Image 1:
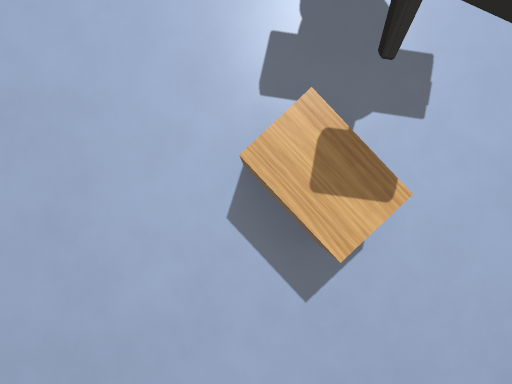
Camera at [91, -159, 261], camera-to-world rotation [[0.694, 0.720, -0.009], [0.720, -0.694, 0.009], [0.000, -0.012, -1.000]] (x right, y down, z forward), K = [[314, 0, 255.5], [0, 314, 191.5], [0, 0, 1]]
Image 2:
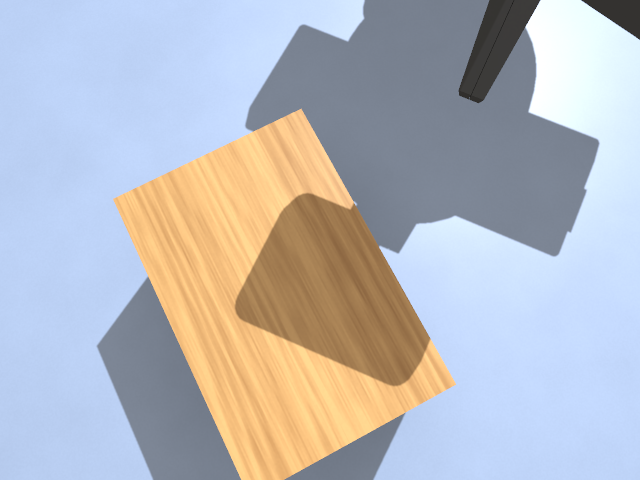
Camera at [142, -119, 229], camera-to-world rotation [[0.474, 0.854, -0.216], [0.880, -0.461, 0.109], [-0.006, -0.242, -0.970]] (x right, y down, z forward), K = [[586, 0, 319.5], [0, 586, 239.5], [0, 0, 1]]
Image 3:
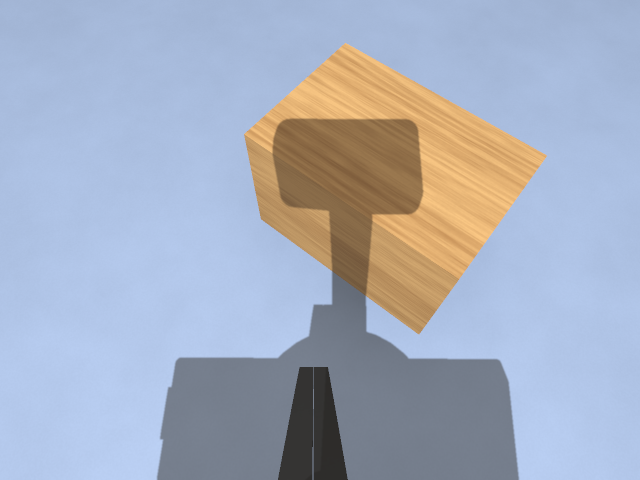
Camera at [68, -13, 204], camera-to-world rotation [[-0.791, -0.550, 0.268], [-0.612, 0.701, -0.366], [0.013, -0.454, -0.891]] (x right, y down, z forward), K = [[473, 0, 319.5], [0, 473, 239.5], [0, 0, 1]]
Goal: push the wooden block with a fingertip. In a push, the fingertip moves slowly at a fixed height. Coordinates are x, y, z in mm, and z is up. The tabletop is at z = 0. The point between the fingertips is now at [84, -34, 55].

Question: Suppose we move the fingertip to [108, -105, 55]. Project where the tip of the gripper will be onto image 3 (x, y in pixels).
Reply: [380, 187]

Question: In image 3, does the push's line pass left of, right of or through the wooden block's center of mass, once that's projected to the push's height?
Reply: Through it

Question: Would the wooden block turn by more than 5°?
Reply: No
